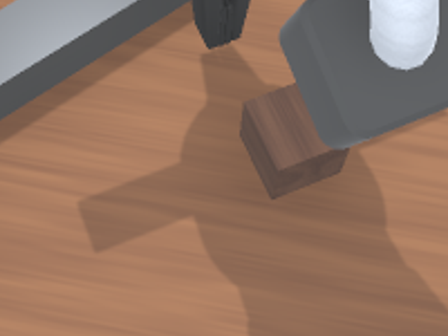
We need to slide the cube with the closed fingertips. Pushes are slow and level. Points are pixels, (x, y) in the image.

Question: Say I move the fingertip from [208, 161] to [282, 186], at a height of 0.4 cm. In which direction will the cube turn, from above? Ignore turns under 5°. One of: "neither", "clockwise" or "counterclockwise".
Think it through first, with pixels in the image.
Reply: In the image, it goes mostly right.
The center of mass is at [293, 138]. Projected to the push's height, it's at [290, 149].
The push's line passes below the center of mass.
Pushing right, below the center of mass, turns it counterclockwise.
Answer: counterclockwise
